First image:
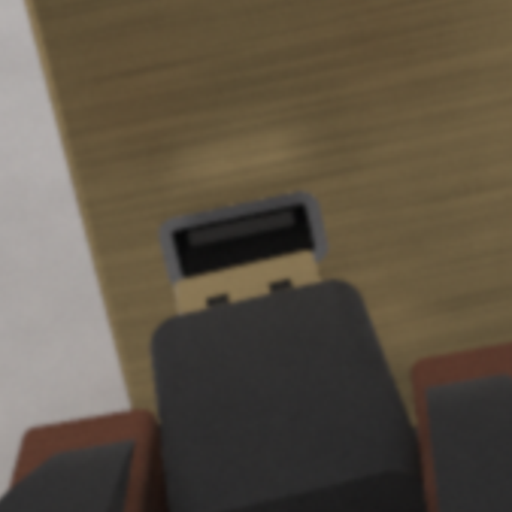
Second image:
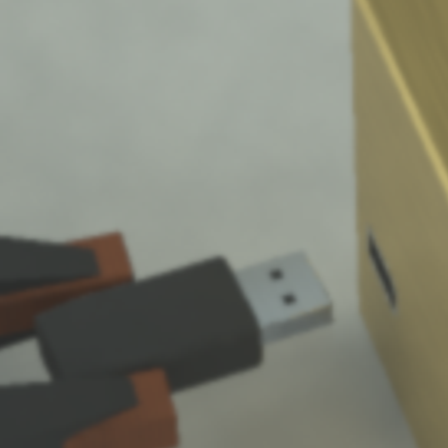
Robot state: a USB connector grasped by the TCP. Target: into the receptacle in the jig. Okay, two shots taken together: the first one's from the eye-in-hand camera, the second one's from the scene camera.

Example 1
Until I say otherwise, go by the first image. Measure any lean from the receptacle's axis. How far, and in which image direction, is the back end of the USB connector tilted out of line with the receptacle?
5° to the right

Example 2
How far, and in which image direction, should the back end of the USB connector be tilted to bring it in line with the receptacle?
5° to the left

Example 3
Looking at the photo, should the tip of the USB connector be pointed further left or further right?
It should be pointed further right.
